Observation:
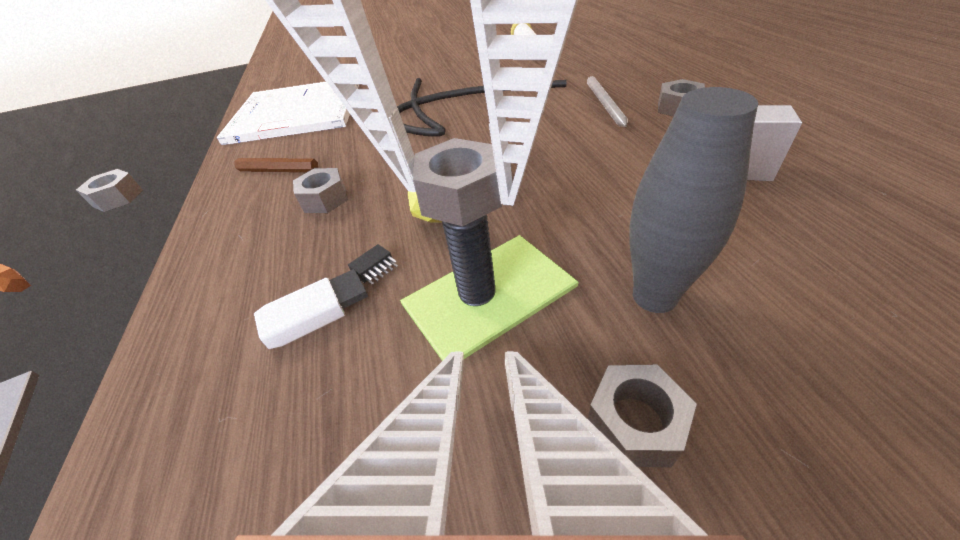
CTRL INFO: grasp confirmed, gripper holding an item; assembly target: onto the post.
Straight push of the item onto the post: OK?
Yes. It's lined up and straight, so guide it straight on.
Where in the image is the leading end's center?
[460, 198]
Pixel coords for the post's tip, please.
[463, 213]
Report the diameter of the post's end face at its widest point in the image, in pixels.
42 px
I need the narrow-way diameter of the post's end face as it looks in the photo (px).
25 px
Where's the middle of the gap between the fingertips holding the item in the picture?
[460, 193]
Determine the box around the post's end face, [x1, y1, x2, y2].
[443, 200, 484, 227]
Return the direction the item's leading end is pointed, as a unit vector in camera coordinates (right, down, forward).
[0.08, 0.69, 0.72]
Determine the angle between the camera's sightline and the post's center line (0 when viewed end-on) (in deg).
53°
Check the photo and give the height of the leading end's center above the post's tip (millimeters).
8 mm
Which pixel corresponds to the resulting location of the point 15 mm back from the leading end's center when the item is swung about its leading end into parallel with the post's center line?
[455, 165]
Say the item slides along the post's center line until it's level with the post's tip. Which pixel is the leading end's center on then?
[463, 213]
